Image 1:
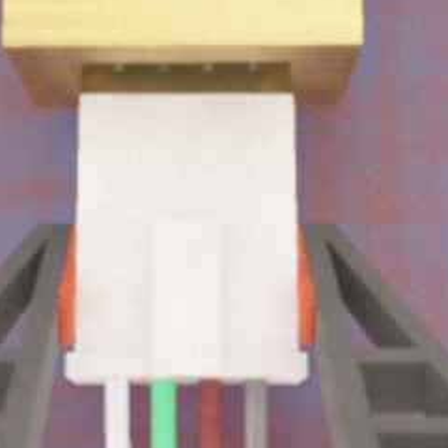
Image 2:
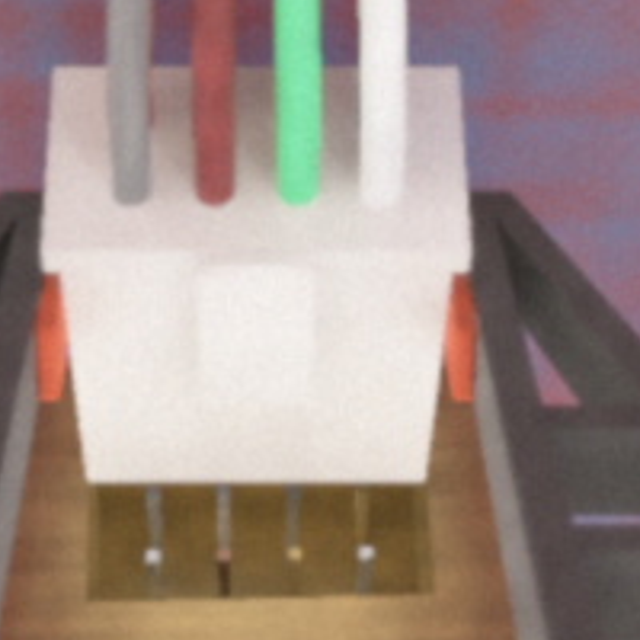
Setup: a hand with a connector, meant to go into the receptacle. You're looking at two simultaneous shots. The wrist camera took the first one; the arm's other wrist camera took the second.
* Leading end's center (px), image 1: [186, 108]
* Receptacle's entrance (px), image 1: [184, 79]
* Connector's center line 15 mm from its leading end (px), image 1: [186, 261]
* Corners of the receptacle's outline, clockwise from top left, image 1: [69, 62], [297, 61], [290, 94], [82, 95]
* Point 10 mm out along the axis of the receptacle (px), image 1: [184, 185]
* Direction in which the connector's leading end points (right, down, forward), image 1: [0.00, -0.97, 0.23]
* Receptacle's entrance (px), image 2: [258, 510]
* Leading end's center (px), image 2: [255, 400]
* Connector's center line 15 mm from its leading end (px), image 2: [256, 270]
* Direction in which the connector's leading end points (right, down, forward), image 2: [0.00, 0.60, 0.80]
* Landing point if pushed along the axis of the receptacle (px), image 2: [255, 409]
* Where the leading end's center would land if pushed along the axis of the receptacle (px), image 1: [186, 97]

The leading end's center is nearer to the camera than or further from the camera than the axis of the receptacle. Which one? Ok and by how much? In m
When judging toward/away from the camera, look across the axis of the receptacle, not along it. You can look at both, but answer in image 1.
Further, 0.0067 m

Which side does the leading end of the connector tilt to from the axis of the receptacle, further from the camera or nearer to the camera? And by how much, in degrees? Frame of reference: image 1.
Further, 1°

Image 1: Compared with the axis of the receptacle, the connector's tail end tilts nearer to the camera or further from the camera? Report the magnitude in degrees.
Nearer, 1°
